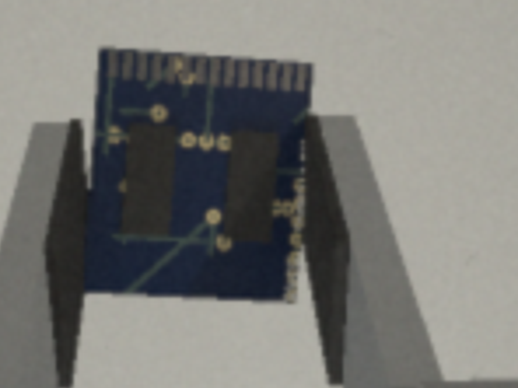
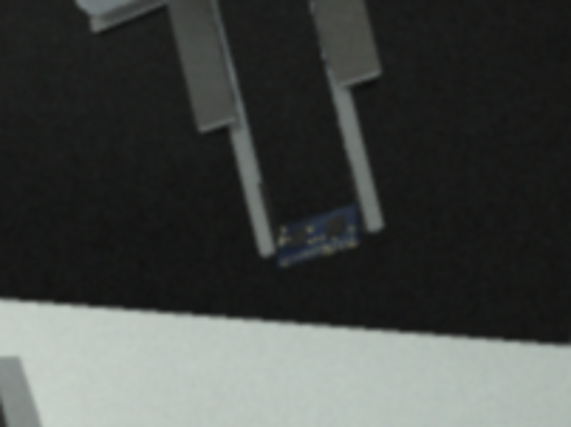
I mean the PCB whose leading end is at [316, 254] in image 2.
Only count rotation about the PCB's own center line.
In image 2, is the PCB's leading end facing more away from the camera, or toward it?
Toward
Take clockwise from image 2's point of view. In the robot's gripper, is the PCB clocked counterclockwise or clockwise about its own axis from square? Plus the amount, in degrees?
7° counterclockwise
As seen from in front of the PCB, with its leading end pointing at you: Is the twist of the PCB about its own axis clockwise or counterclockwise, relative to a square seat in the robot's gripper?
Counterclockwise
